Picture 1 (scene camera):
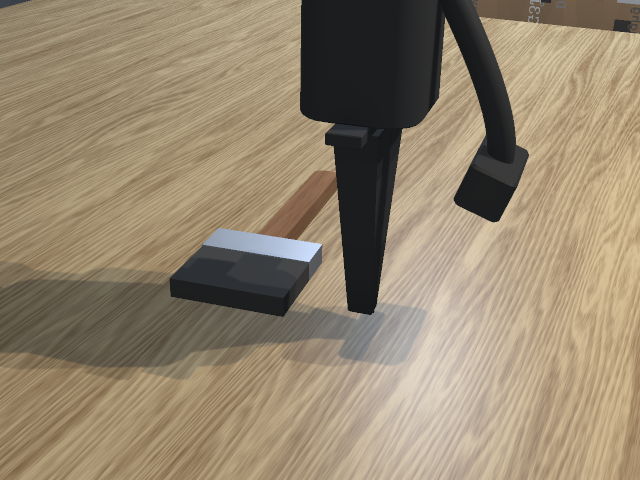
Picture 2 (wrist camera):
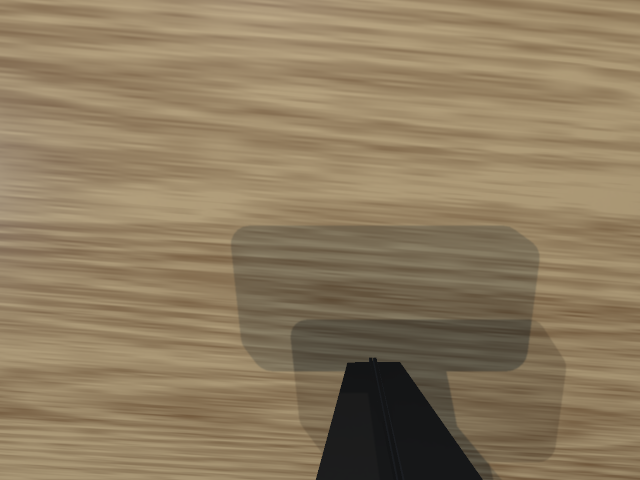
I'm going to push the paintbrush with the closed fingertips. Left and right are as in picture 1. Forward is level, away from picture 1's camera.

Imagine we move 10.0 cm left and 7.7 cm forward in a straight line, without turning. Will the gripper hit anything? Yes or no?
Yes
